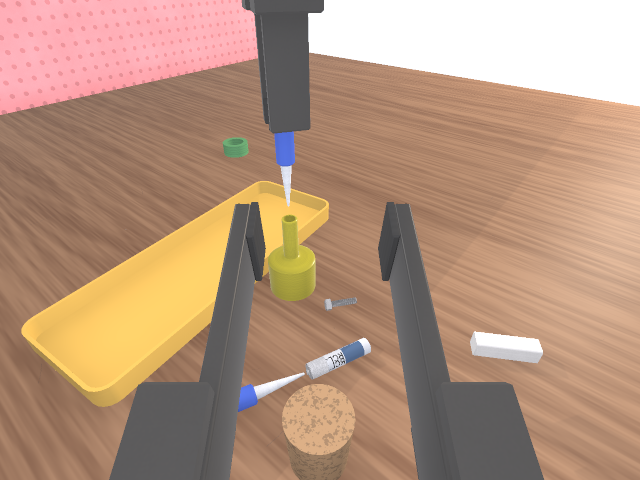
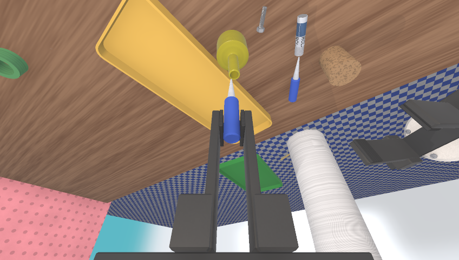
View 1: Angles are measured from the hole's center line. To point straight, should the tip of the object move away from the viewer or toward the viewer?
away
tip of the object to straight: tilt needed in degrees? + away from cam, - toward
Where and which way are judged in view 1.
+2°
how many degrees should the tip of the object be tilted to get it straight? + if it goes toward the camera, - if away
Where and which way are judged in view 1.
-2°
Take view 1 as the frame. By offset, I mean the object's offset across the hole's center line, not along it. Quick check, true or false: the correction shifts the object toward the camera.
True
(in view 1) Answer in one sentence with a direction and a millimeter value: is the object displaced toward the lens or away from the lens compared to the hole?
It is displaced 3.5 mm away from the lens.
